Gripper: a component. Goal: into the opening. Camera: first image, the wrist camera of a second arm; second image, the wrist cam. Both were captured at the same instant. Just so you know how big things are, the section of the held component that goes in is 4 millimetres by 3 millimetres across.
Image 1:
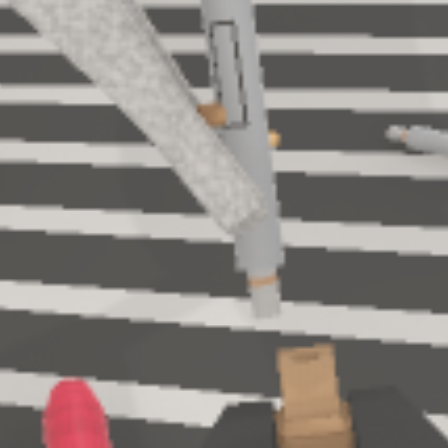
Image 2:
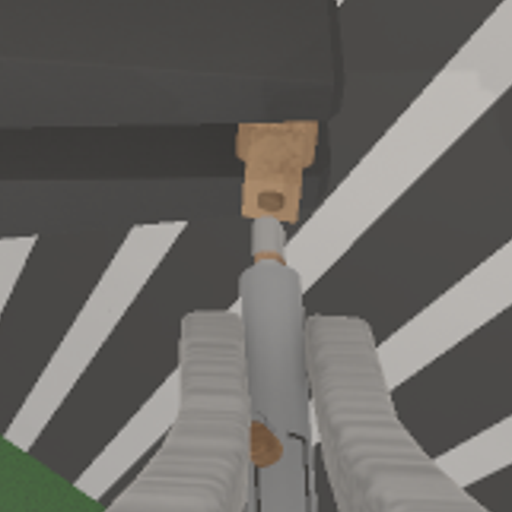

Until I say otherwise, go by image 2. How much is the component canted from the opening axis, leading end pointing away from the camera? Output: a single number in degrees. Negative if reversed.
1
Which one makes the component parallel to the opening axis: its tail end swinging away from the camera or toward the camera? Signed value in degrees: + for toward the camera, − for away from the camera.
-1
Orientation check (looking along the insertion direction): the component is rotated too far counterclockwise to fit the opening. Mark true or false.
True
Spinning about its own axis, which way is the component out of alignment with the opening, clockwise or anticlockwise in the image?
It's out anticlockwise.
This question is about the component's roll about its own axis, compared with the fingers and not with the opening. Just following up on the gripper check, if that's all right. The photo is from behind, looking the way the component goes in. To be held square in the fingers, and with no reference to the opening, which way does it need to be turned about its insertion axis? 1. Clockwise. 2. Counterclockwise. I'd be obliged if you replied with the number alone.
1
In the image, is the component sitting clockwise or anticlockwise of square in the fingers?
anticlockwise
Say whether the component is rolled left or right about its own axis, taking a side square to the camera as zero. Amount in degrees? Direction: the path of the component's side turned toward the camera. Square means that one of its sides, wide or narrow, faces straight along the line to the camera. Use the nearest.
Can't tell exactly from this view: somewhere between 29 degrees left and 8 degrees right. A closer look or another angle would help.
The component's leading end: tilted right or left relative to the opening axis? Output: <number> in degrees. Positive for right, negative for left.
-6
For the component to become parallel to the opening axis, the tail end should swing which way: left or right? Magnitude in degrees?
6 degrees left
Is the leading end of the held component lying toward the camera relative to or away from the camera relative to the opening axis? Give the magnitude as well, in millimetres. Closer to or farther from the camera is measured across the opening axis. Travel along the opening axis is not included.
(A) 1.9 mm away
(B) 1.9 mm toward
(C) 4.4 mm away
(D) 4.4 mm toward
D
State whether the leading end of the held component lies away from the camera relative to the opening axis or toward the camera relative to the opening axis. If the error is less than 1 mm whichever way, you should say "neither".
Toward
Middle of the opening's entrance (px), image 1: x=305, y=356
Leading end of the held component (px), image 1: x=267, y=315
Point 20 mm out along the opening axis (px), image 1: x=289, y=215
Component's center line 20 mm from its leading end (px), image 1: x=248, y=166
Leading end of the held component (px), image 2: x=268, y=226
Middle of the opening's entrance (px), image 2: x=270, y=201
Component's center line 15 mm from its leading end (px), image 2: x=273, y=348
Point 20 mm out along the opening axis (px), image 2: x=256, y=354
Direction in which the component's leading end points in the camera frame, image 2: [0.08, -0.72, 0.69]
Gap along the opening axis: 6.6 mm
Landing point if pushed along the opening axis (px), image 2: x=272, y=178
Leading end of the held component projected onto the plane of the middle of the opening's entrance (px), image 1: x=273, y=360
